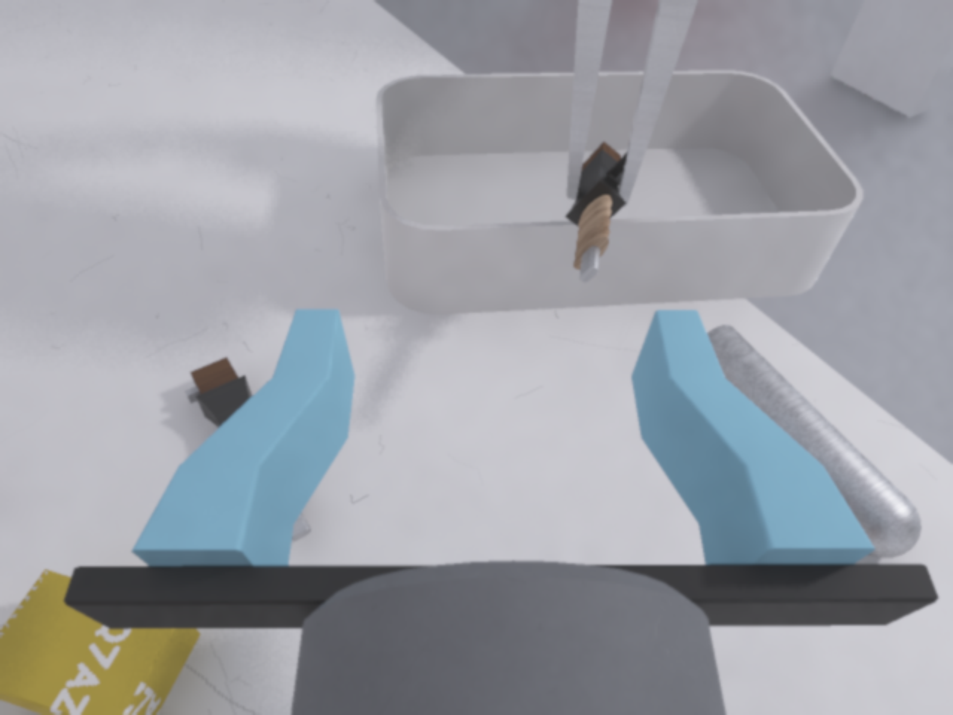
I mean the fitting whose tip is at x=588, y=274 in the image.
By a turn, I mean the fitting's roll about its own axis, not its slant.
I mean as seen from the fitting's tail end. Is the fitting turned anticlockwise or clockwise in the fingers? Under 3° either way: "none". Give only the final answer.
Anticlockwise
